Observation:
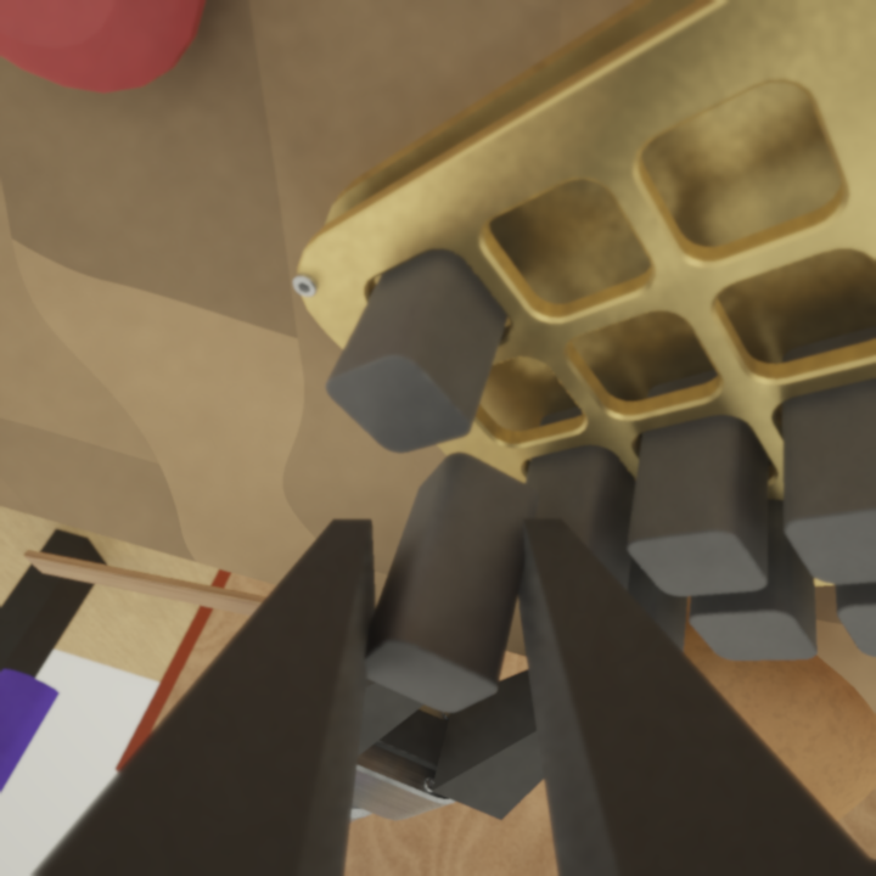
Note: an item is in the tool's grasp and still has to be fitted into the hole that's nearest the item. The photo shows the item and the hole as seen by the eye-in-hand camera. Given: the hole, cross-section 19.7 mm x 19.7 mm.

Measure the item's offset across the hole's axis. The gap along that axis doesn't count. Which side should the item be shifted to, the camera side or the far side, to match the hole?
The camera side, 7 mm.
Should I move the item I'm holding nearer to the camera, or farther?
I should move it nearer.
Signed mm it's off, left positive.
2 mm
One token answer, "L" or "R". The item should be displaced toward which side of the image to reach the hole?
R
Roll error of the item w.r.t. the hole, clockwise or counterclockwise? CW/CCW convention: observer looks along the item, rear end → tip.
counterclockwise
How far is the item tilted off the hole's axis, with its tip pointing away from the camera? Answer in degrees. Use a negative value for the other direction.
3
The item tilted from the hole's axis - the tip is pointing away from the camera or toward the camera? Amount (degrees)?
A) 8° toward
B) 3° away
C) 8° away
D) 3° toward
B
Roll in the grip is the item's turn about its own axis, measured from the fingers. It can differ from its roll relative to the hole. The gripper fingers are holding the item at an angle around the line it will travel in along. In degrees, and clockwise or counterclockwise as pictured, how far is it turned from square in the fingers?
26 degrees, clockwise
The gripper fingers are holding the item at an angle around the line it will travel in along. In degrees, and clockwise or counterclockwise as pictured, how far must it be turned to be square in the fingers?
26 degrees, counterclockwise
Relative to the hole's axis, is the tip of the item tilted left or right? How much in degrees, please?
0°
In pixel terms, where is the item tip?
(477, 493)
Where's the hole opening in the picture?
(517, 406)
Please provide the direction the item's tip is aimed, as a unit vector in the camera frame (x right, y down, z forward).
[0.26, -0.73, 0.63]
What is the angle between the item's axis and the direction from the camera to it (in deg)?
54°
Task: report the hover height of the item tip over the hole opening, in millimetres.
16 mm
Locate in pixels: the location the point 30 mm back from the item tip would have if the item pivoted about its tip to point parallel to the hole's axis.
(428, 656)
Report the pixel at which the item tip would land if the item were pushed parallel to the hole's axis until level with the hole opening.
(497, 424)
